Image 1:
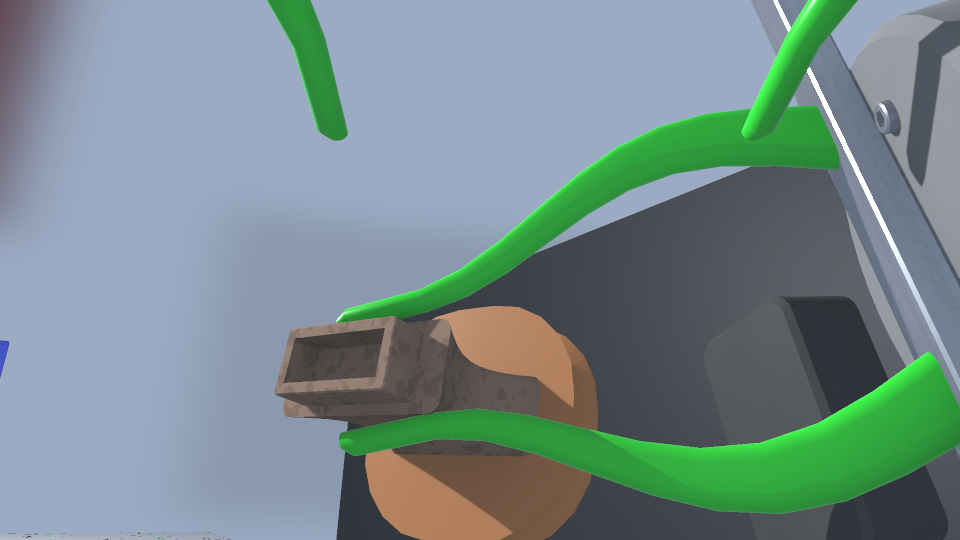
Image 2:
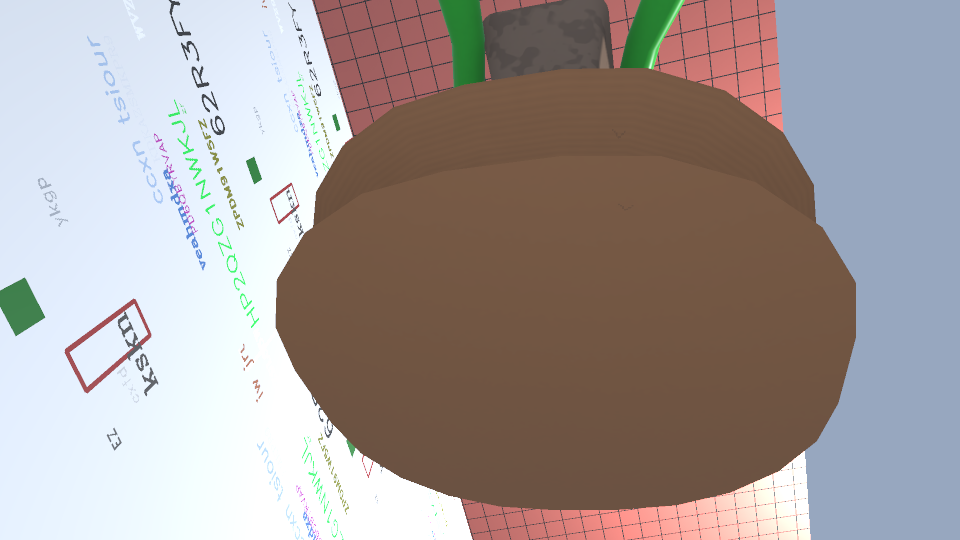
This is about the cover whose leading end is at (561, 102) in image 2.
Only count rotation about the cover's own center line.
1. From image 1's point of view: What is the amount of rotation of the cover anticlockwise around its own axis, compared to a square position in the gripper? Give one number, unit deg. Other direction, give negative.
-13
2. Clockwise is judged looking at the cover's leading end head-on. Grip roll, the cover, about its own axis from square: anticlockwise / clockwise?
Clockwise
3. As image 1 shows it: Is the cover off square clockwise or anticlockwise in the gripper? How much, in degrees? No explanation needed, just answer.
Clockwise, 13°
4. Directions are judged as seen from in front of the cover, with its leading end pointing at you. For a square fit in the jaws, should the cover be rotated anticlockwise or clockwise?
Anticlockwise
